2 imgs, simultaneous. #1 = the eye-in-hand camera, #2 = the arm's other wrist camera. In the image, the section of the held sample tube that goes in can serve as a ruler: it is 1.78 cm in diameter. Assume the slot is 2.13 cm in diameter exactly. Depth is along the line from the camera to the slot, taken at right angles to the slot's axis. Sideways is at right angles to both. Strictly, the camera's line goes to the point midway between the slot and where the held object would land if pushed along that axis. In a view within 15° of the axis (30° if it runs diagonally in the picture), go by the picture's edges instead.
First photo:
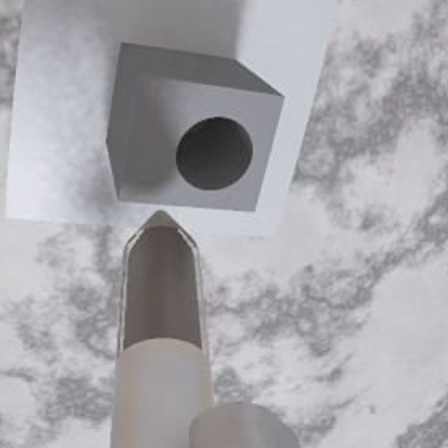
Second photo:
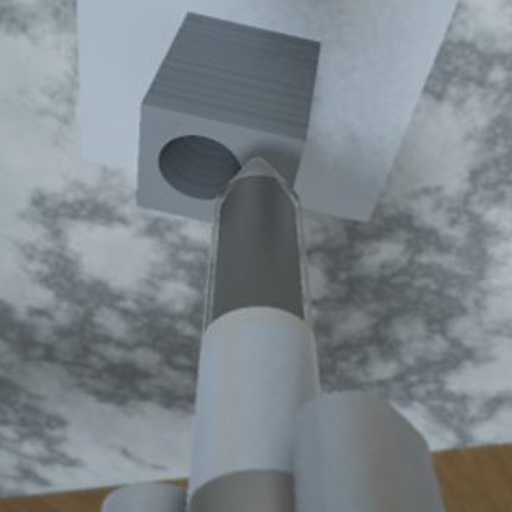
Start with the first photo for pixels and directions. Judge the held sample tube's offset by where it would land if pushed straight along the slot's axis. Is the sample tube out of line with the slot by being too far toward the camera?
No

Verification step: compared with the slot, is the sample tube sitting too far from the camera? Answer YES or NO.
YES

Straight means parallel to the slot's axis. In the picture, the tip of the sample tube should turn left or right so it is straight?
left

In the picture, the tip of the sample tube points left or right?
right

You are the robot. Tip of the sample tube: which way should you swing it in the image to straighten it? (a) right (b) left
b

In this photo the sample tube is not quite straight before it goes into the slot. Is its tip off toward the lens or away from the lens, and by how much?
Toward the lens, 2°

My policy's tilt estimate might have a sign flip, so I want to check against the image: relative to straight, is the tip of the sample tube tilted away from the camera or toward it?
The tip is tilted toward the camera.

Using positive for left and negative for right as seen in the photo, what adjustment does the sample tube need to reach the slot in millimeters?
-19.8 mm
